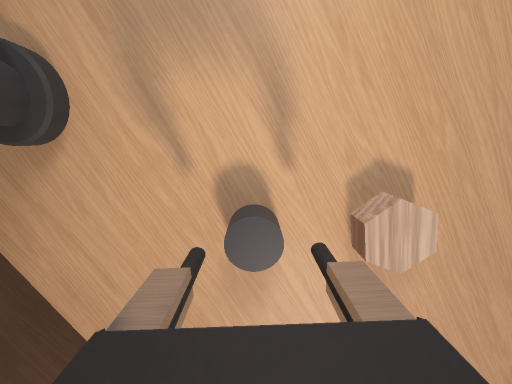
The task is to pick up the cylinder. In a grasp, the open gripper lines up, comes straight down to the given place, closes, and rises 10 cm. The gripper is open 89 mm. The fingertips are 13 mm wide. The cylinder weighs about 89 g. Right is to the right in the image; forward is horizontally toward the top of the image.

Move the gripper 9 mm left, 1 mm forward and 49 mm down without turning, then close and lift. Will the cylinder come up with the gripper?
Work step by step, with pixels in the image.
Open fingertips: [208, 228] and [290, 224]
Their height above the table: 7 mm
Way in: clear.
The fingers overlap it by 32 mm from their tips.
Width at the pads: 55 mm
Once gripped, the pads press on it about 10° from head-on.
Weight: about 89 g
Center of mass: [254, 236], 6 mm horizontally from the middle of where it's gripped
The pads can hold that.
Answer: Yes

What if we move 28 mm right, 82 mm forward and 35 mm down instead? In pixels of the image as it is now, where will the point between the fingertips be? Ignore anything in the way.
[288, 152]

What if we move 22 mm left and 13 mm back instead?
[232, 264]
